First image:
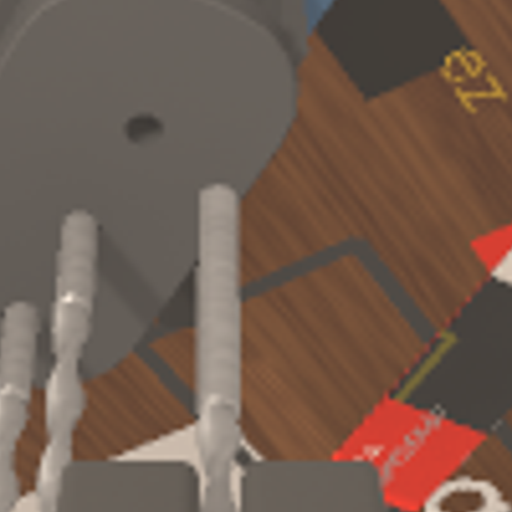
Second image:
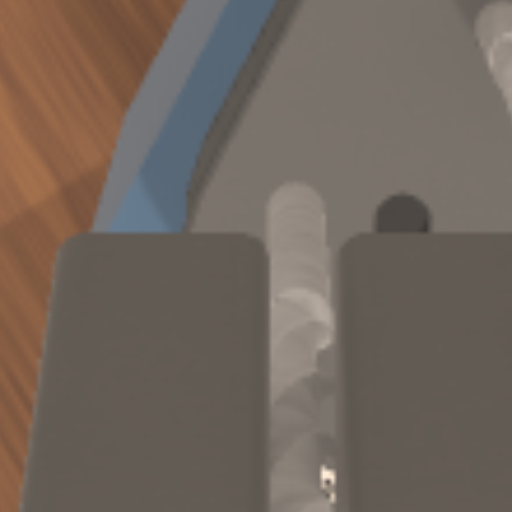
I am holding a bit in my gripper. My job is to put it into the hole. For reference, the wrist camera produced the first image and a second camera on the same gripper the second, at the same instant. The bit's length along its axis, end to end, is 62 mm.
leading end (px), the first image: (217, 197)
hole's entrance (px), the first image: (144, 130)
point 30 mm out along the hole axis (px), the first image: (134, 348)
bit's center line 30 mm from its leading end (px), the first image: (220, 433)
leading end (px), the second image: (295, 210)
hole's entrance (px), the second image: (402, 223)
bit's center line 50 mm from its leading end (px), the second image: (302, 450)
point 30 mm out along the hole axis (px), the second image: (426, 344)
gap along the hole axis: 7 mm
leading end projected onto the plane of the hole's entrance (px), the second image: (295, 185)
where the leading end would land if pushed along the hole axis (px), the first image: (217, 149)
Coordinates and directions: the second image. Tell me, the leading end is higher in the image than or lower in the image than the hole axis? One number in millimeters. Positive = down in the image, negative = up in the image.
-3
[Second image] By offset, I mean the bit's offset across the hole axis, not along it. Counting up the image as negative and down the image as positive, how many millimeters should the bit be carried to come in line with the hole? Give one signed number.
+3 mm
